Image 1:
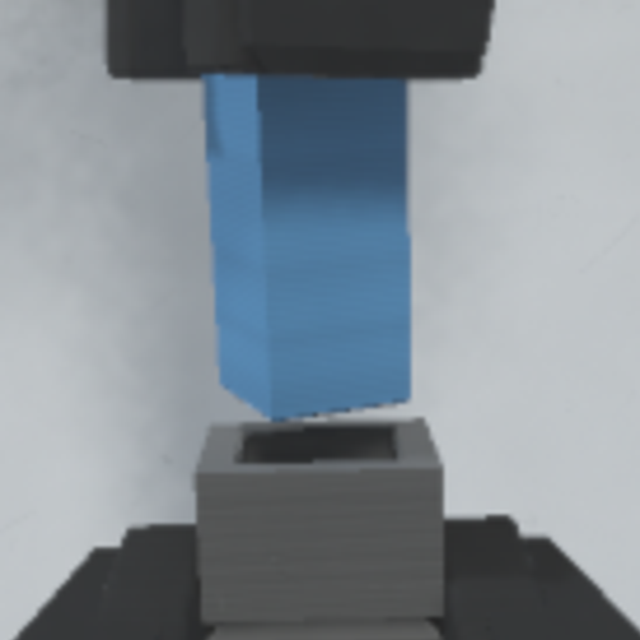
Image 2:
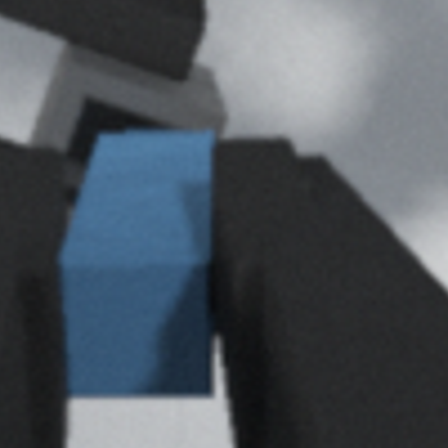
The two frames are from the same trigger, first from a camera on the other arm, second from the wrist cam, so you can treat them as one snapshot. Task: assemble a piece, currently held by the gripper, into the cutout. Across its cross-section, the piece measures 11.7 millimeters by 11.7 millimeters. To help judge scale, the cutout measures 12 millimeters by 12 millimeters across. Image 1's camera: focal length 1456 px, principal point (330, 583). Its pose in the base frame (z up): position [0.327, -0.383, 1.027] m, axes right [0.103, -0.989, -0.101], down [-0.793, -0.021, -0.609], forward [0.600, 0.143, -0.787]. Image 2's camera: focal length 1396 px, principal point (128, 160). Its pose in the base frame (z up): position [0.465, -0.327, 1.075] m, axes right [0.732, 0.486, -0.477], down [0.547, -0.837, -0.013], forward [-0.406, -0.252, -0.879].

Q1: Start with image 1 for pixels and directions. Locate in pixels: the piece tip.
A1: (312, 395)
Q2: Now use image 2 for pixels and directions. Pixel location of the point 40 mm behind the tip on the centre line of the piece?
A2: (137, 331)
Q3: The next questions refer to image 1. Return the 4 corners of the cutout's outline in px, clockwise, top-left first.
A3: (244, 430), (390, 426), (399, 459), (237, 463)
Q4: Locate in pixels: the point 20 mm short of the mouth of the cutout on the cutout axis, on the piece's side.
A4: (310, 179)
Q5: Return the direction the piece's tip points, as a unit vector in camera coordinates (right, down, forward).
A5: [0.03, 0.92, 0.39]
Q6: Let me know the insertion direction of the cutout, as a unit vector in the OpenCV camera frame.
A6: [0.02, 0.95, 0.31]
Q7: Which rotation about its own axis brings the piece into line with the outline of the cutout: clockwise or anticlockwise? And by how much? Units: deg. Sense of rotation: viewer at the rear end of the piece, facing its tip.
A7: Clockwise, 23°
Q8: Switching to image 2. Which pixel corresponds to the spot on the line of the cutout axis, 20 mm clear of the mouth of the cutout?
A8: (124, 231)
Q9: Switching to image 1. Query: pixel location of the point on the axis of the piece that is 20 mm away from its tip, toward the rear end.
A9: (304, 137)
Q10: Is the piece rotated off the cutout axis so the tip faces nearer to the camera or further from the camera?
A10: Further
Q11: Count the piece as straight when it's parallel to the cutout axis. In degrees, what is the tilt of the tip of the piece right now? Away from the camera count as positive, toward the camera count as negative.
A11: +5°
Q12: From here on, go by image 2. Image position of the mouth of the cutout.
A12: (120, 166)
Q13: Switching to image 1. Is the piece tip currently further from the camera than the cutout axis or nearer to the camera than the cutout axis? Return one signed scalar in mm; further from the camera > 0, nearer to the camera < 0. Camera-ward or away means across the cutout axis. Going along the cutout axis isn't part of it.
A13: 4.1
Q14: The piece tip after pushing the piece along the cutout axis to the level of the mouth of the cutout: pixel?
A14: (313, 433)
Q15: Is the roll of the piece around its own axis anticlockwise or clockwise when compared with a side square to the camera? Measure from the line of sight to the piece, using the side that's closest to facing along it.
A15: Anticlockwise
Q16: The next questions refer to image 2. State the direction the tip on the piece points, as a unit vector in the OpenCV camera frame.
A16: [0.06, -0.27, 0.96]
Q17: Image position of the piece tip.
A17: (158, 185)
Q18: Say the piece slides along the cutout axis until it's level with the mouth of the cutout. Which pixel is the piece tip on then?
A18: (156, 176)
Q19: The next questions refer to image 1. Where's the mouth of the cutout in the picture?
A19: (318, 444)
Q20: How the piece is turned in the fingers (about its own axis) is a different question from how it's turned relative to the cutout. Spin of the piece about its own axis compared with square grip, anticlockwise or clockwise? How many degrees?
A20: 0°
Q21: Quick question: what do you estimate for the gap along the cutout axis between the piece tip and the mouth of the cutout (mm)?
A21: 3.1 mm
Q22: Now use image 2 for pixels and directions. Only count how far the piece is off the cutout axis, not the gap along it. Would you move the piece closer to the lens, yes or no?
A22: Yes
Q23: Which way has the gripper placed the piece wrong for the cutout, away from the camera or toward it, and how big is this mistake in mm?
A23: Away from the camera, 1.4 mm.
